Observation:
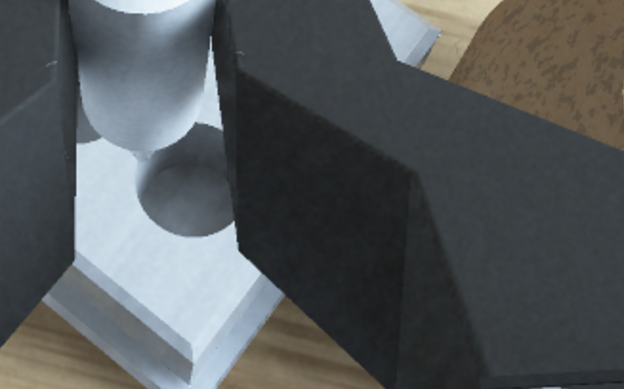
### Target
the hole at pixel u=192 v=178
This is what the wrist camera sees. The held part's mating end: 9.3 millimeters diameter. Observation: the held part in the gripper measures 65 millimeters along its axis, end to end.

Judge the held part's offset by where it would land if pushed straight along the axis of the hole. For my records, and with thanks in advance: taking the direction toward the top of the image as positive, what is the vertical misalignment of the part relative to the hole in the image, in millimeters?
-3.4 mm

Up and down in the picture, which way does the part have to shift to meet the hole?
Up

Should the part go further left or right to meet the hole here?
right
